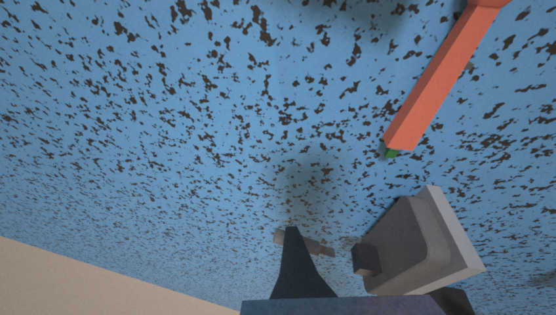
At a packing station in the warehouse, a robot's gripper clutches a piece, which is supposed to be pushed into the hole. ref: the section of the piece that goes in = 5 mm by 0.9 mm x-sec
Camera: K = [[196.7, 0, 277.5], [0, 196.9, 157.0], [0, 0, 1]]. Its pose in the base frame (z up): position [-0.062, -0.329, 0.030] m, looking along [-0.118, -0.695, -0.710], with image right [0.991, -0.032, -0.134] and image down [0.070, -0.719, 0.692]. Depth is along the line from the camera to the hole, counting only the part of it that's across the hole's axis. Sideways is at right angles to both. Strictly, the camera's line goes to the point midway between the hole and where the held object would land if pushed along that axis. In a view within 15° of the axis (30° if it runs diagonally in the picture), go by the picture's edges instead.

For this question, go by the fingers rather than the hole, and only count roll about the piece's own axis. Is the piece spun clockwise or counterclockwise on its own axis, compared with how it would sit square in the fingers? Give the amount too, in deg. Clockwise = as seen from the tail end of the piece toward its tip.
Unclear from this view: probably between 71 degrees clockwise and 22 degrees clockwise. I'd look again from closer, or from another side.
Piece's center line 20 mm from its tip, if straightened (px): [300, 248]
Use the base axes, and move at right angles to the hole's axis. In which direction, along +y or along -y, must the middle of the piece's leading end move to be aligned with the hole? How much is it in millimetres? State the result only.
+y, 1 mm
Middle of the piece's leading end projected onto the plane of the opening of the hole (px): [353, 256]
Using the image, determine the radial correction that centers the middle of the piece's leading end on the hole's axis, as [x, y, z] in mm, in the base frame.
[0.1, 1.3, 1.1]
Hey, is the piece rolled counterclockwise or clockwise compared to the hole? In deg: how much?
Can't tell exactly from this view: somewhere between 7 degrees clockwise and 43 degrees counterclockwise. A closer look or another angle would help.
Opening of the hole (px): [354, 258]
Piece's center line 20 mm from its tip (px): [303, 243]
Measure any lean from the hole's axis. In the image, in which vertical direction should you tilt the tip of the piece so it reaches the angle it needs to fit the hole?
Up
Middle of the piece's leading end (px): [334, 253]
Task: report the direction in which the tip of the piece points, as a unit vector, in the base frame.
[0.93, -0.37, 0.02]
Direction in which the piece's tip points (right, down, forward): [0.93, 0.34, 0.14]
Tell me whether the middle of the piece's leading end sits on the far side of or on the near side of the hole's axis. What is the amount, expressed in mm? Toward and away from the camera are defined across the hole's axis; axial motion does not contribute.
Far side, 2 mm
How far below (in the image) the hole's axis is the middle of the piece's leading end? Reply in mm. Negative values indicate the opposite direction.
-1
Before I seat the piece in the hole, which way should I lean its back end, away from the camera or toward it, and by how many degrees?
Away from the camera, by 14 degrees.
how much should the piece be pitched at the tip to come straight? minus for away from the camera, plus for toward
+14°
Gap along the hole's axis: 11 mm
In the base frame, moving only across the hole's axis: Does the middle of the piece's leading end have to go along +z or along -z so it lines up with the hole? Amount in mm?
+z, 1 mm
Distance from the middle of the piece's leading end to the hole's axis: 2 mm
